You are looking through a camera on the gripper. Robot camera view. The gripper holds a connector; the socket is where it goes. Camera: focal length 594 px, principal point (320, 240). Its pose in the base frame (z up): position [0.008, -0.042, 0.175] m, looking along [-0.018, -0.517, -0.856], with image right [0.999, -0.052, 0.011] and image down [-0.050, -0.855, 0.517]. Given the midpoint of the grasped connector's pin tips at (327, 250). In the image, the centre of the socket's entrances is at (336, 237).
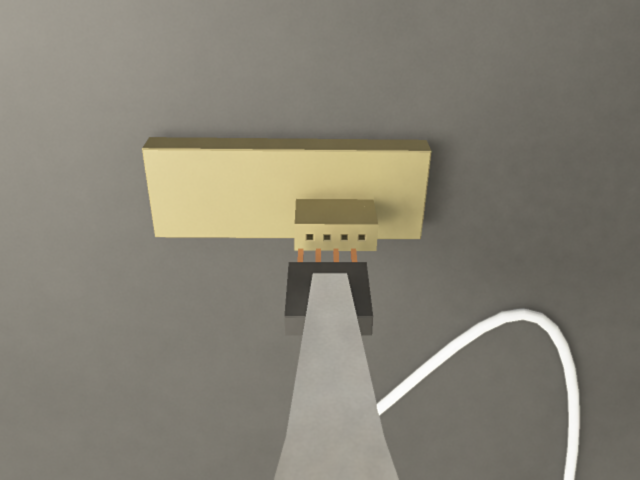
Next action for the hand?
Move the connector 2.8 mm right and 2.3 mm towards the camera. Then push it straight in.

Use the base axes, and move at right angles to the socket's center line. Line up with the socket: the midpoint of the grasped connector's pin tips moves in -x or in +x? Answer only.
+x

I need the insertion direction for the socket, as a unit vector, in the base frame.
[0.00, 0.00, -1.00]

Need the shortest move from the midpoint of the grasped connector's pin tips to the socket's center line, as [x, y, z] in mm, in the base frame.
[2.8, 2.3, 0.0]

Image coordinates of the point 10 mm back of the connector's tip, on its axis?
(327, 270)

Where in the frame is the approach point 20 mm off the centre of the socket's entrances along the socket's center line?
(338, 276)

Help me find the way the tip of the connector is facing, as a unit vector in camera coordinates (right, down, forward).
[0.00, -0.53, 0.85]

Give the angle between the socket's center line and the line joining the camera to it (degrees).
31°

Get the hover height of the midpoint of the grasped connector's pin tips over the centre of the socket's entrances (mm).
3.3 mm

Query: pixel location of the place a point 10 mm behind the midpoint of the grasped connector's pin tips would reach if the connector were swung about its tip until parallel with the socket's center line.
(327, 270)

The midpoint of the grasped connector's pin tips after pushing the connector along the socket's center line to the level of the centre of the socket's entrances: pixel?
(326, 244)
